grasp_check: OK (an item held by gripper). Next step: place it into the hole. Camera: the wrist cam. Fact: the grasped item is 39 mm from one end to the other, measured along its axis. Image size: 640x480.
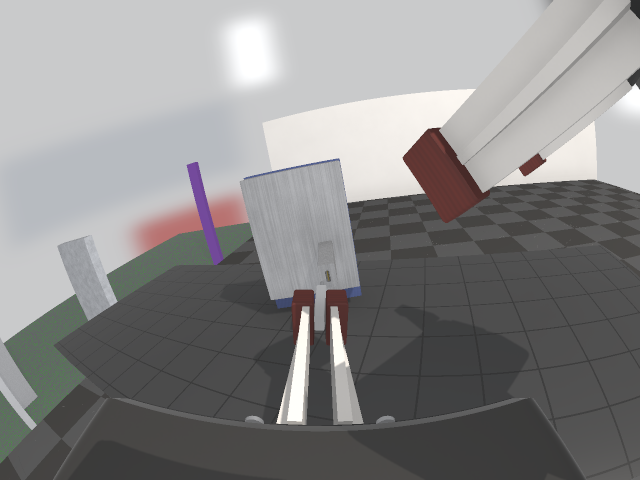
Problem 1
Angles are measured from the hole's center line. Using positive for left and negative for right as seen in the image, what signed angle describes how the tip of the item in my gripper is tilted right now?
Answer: -2°
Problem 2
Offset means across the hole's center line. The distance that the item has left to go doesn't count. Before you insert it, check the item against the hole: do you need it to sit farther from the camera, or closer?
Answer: Closer
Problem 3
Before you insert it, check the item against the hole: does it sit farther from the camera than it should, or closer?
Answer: Farther
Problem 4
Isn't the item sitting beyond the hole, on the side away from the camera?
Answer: Yes
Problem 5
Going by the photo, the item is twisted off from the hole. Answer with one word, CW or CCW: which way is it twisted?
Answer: CW
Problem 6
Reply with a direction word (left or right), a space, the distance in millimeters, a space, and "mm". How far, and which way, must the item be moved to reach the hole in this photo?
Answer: right 3.8 mm
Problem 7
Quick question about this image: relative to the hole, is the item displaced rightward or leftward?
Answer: It's displaced leftward.
